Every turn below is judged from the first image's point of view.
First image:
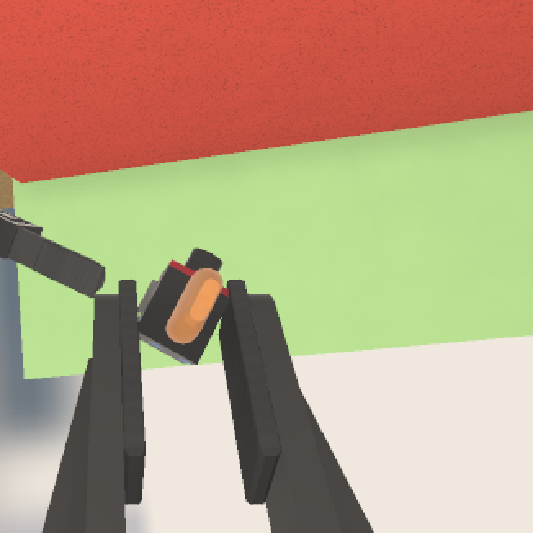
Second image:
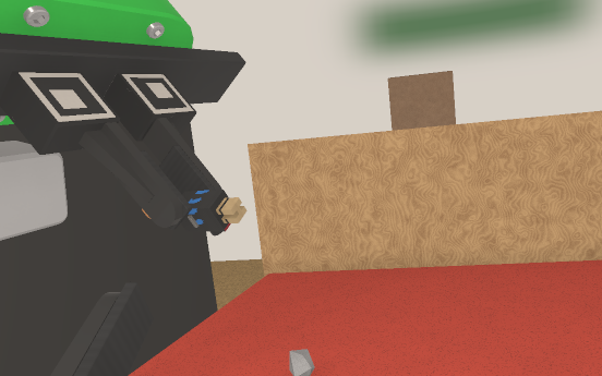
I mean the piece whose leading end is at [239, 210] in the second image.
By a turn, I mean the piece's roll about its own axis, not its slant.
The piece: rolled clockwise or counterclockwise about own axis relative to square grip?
Clockwise
